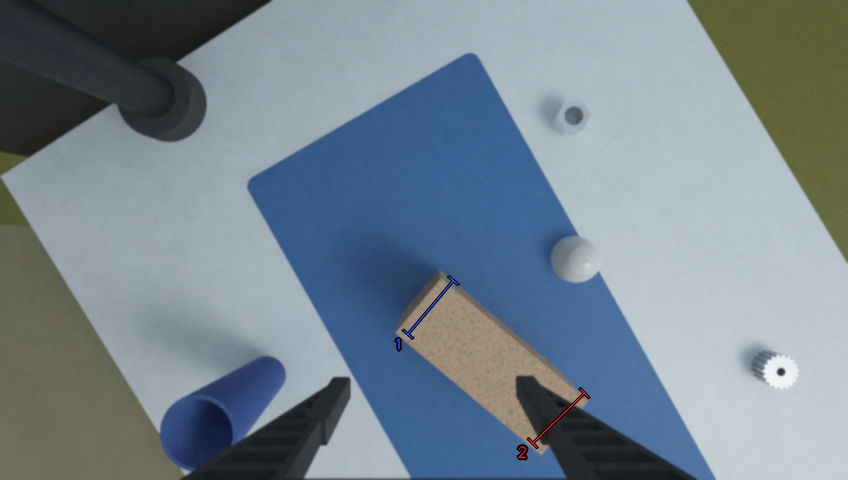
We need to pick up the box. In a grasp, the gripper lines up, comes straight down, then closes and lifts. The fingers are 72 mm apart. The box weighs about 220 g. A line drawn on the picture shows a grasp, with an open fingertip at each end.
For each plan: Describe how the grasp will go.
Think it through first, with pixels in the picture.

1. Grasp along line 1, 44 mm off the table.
Open fingertips: (407, 334) and (453, 280)
Way in: clear.
The fingers overlap it by 32 mm from their tips.
Width at the pads: 65 mm
Once gripped, the pads press on it head-on.
Weight: about 220 g
Center of mass: (484, 351), 73 mm horizontally from the middle of where it's gripped
The pads can hold that.
Answer: It's held firmly, and lifts cleanly.
